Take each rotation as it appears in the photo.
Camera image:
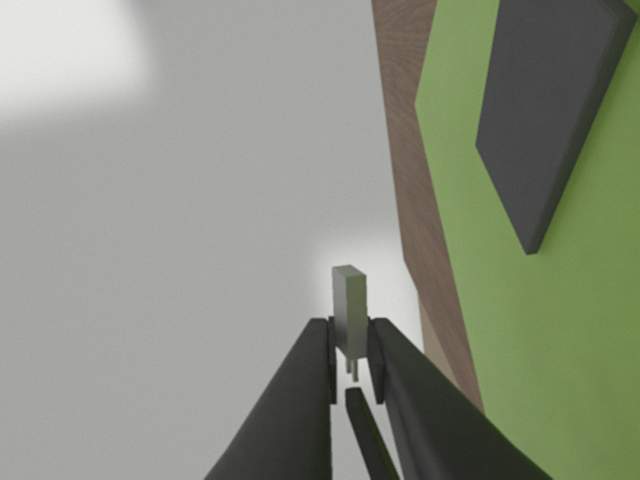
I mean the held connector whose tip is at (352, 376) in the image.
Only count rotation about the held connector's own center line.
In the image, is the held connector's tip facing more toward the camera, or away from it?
away
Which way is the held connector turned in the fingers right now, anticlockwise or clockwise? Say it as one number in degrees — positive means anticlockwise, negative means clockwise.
18
